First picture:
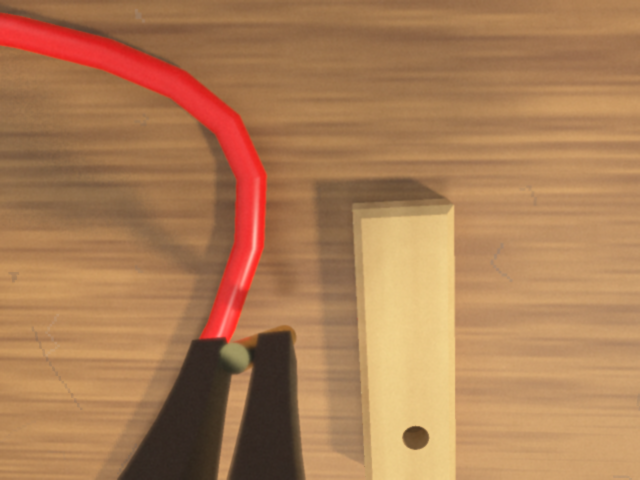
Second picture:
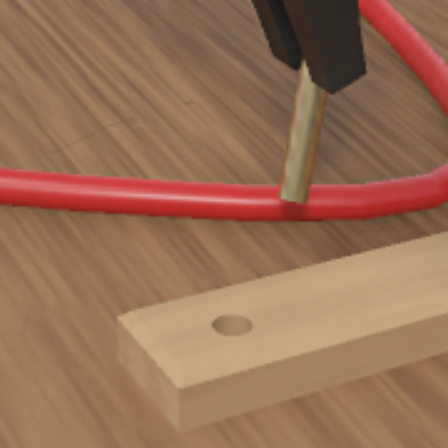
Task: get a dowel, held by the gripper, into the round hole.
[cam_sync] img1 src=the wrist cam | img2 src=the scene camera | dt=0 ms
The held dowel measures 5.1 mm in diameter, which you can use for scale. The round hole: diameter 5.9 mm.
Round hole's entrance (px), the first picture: (415, 437)
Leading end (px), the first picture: (284, 337)
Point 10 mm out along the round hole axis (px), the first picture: (421, 466)
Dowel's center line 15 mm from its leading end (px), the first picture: (260, 347)
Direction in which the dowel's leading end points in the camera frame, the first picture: [0.24, 0.04, 0.97]
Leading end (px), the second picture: (292, 198)
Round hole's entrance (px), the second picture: (232, 325)
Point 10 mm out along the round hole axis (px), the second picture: (233, 265)
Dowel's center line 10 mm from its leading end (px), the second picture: (303, 138)
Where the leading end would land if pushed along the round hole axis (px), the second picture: (292, 210)
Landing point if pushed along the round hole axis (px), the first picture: (285, 333)
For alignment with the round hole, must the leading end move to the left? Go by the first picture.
No
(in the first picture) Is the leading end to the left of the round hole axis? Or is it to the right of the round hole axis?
Left
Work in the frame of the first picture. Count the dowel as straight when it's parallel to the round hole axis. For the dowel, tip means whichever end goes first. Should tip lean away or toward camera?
toward
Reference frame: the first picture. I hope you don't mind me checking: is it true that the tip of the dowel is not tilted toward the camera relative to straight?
Yes
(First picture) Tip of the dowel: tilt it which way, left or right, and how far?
11° to the left
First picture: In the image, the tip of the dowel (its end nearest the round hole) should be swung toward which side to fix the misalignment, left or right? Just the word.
left
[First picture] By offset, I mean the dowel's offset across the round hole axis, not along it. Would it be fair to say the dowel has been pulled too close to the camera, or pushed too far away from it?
pulled
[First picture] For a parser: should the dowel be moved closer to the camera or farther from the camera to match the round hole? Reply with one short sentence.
It should be moved farther from the camera.
